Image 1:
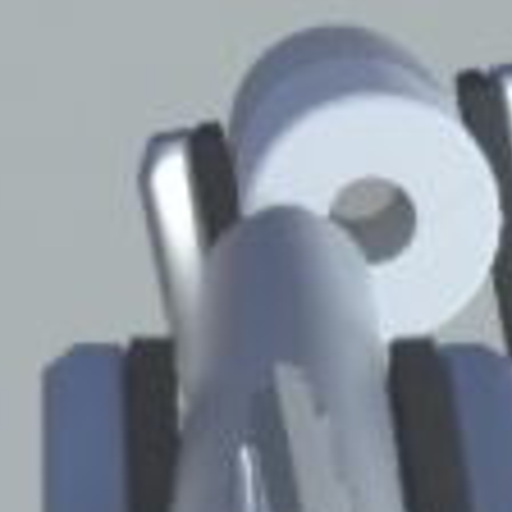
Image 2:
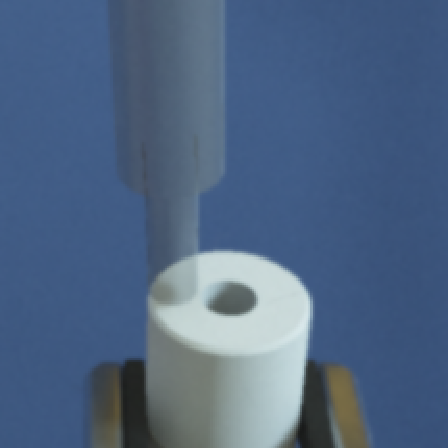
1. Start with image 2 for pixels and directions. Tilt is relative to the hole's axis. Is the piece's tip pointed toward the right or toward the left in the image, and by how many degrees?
Toward the right, 2.9°
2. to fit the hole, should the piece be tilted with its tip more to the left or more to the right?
left
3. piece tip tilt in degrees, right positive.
2.9
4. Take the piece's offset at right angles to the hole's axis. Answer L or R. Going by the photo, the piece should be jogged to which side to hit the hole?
R
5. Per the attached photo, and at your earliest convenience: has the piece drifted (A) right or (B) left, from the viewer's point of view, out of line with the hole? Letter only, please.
B
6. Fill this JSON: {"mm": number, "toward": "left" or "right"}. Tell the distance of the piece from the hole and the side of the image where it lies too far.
{"mm": 5.0, "toward": "left"}
